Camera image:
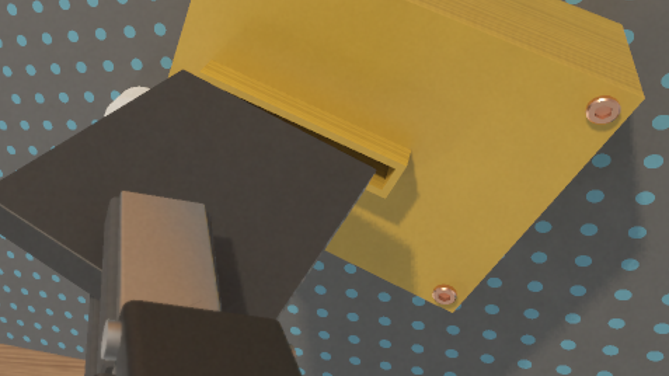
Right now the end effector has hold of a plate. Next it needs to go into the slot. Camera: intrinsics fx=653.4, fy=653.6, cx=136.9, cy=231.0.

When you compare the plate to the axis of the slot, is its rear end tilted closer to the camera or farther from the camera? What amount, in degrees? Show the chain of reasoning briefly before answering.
Leading end at (270, 128)
50 mm back along its center line: (173, 217)
If it were straight, that would be at (199, 239)
The difference has a component of 3.9 px closer to the camera
At about 3.76 px/mm, that's 3.9 / 3.76 = 1.0 mm
Its rear end leans asin(1.0 / 50) = 1° that way, so its leading end points farther from the camera
=> 1° closer
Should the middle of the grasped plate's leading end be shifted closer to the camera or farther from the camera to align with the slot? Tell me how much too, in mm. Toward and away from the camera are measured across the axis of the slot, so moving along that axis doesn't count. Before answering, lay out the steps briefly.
Leading end at (270, 128), slot at (291, 134)
Gap along the axis ≈ 11.2 mm
Pushed straight in, it lands at (282, 109)
Its miss has a component of 17.3 px closer to the camera
Scale that way ≈ 3.35 px/mm
Offset = 17.3 / 3.35 = 5.2 mm
=> 5.2 mm farther
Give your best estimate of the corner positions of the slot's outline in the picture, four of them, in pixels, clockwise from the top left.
(203, 80), (395, 168), (382, 190), (196, 103)
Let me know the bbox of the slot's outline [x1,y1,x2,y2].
[196, 80, 395, 190]
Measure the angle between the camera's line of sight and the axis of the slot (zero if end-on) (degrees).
30
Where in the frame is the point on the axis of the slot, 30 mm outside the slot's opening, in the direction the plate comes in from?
(259, 191)
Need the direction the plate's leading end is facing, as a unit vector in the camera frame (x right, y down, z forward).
[0.53, -0.47, 0.71]
